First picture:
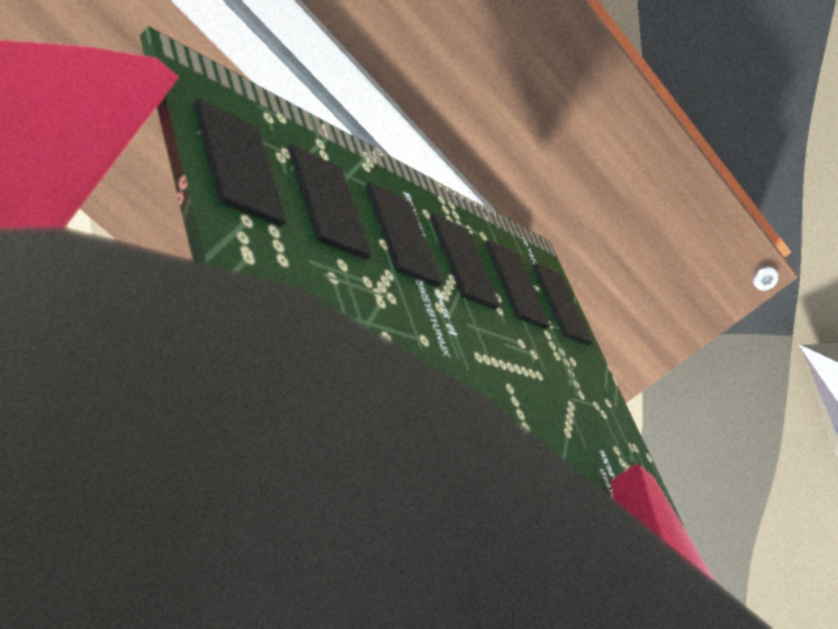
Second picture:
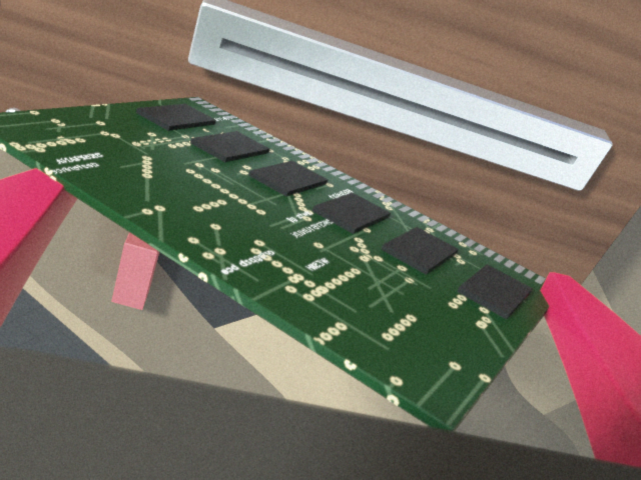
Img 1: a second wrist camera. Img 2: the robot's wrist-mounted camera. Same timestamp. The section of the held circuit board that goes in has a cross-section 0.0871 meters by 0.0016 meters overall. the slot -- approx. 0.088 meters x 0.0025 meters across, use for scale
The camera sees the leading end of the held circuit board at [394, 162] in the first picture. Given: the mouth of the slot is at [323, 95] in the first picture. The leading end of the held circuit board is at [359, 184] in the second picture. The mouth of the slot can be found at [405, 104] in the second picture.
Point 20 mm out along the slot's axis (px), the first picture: [320, 128]
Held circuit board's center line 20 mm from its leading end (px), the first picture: [437, 273]
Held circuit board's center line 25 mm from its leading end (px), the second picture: [291, 207]
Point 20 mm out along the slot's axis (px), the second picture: [411, 147]
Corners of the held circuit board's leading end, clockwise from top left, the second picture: [205, 100], [553, 281], [549, 289], [203, 107]
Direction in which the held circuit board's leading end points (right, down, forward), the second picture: [0.51, -0.22, 0.83]
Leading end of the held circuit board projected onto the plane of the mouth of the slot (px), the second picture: [358, 116]
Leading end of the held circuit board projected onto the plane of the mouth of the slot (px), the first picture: [387, 108]
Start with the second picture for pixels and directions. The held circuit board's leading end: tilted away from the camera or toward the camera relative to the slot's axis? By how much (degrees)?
25° away
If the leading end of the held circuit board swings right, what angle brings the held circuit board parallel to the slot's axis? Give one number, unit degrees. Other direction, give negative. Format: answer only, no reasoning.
-26
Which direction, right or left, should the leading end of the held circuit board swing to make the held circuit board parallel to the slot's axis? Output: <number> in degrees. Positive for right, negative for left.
-26
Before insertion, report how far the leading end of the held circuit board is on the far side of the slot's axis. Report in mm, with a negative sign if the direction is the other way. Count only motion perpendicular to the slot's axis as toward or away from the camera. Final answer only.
2.1
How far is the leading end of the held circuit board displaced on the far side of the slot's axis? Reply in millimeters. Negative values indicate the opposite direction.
2.1
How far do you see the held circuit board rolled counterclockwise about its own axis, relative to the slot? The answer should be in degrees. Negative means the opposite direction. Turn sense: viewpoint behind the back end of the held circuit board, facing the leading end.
4
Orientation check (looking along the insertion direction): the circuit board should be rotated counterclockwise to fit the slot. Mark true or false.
False
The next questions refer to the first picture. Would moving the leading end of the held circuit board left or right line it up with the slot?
Left
